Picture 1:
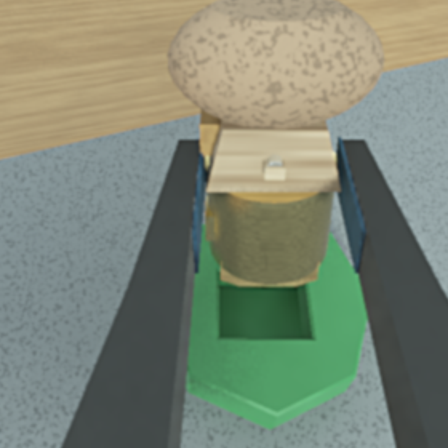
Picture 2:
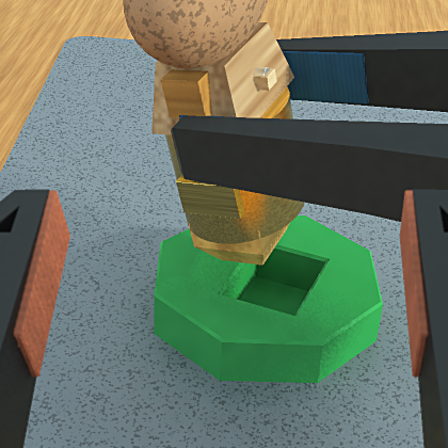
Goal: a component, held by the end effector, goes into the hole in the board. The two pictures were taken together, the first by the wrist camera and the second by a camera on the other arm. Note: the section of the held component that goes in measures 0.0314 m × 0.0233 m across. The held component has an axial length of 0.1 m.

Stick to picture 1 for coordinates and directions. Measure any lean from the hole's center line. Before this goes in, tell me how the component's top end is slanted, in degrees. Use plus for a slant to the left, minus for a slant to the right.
+9°
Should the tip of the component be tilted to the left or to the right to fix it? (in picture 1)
The tip should be tilted to the left.
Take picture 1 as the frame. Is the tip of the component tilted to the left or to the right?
The tip is tilted to the right.
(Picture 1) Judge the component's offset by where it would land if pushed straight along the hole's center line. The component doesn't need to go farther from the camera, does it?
No, it doesn't.
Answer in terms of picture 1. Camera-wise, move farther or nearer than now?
Nearer
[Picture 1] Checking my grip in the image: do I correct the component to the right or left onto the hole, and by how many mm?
Right, 2.6 mm
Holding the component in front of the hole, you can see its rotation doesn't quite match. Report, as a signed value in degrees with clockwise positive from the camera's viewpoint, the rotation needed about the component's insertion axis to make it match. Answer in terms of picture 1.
-3 degrees
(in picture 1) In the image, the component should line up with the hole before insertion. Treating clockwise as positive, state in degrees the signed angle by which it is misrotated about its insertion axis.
+3°
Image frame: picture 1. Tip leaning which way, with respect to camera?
Toward the camera.
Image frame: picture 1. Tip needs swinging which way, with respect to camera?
Away from the camera.
